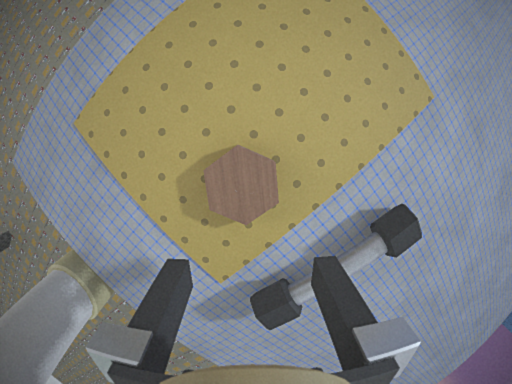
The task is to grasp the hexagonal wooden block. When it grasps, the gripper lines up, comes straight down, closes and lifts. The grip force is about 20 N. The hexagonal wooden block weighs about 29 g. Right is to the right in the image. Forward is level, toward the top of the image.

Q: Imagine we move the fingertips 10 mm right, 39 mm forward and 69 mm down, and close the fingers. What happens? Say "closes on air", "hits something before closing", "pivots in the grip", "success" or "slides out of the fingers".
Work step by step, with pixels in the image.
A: Open fingertips: (217, 185) and (306, 184)
Their height above the table: 13 mm
Way in: a finger hits the hexagonal wooden block at (204, 174).
Answer: hits something before closing
